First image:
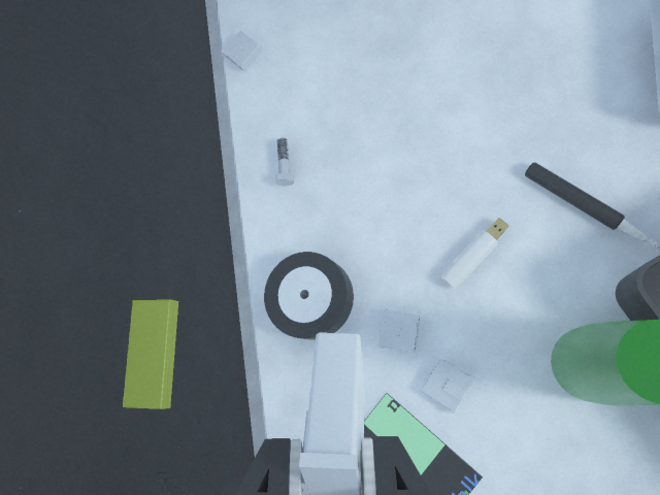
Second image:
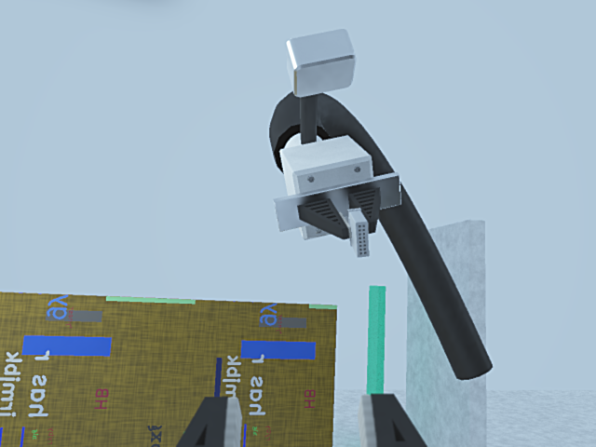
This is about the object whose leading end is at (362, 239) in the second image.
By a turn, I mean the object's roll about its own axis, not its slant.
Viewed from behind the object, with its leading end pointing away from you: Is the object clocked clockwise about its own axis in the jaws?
No
